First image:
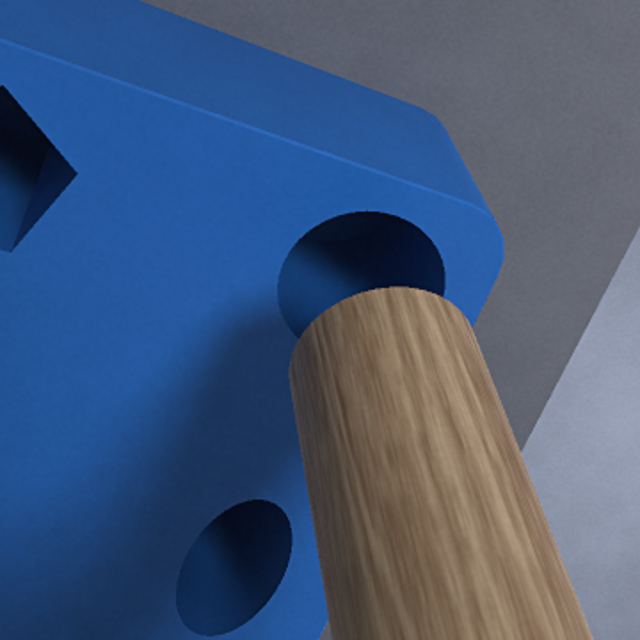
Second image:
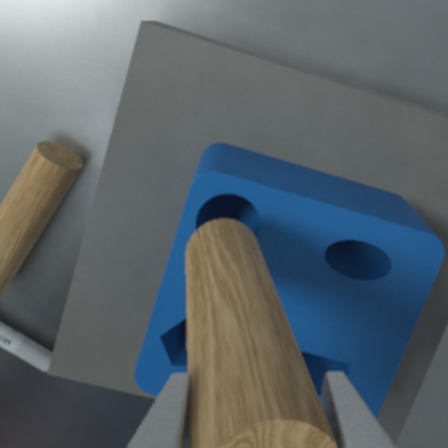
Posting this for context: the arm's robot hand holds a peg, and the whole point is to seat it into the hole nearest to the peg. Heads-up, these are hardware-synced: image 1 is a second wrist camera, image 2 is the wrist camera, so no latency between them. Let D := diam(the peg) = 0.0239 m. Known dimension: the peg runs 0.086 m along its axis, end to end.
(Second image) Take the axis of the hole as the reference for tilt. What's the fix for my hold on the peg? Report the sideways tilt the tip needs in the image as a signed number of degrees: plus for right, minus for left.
7°

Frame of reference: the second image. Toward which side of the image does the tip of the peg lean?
Left

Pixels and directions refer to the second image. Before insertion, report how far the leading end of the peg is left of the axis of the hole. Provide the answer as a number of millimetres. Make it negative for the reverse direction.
0.9

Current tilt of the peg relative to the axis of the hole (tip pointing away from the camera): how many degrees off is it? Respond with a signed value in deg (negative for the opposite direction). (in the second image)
4

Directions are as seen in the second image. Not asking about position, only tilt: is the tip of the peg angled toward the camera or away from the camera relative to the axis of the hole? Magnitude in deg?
Away, 4°
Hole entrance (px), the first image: [363, 287]
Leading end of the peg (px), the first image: [384, 364]
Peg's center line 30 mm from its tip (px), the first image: [434, 542]
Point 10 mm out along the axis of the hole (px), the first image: [371, 320]
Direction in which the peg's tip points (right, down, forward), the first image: [-0.30, -0.53, 0.79]
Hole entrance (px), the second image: [227, 224]
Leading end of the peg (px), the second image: [222, 253]
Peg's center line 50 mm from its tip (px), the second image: [241, 346]
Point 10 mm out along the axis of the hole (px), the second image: [226, 236]
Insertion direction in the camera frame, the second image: [-0.05, -0.20, 0.98]
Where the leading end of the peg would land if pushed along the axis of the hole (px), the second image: [225, 224]
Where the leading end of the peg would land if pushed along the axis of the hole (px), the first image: [363, 282]

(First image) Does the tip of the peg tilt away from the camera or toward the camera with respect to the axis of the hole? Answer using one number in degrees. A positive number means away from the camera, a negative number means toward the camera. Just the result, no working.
-8
